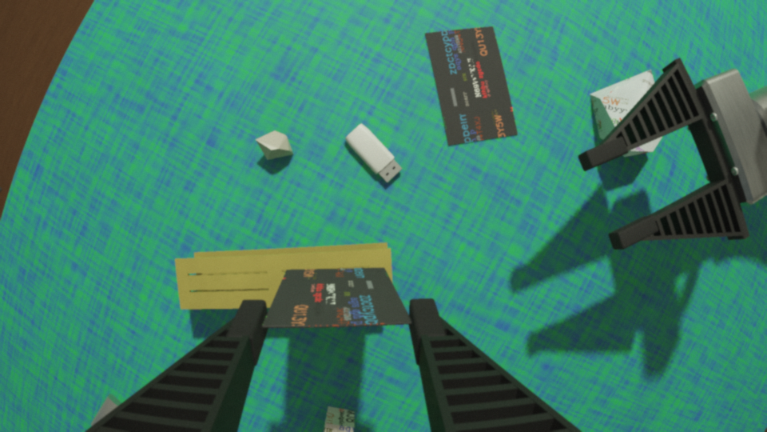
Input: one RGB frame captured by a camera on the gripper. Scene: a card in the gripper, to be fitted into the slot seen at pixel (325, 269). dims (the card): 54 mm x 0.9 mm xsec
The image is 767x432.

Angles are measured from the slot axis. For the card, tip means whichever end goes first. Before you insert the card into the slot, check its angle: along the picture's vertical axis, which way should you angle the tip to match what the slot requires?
Down
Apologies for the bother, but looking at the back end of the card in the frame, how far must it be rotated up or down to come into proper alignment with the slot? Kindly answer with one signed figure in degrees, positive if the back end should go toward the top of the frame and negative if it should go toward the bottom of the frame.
+4°
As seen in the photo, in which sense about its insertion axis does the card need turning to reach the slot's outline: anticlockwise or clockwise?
anticlockwise
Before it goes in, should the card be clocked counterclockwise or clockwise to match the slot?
counterclockwise
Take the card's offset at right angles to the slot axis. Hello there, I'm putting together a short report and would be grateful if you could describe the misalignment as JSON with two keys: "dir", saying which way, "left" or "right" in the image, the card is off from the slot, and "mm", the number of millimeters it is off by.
{"dir": "right", "mm": 8}
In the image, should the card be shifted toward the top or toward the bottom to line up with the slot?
Toward the bottom
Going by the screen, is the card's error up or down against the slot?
The error is up on the screen.
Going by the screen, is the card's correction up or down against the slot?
The correction is down on the screen.
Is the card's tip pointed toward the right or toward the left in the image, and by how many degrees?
Toward the left, 3°
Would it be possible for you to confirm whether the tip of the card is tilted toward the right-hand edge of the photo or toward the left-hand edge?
It is tilted toward the left-hand edge.
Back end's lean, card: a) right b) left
a
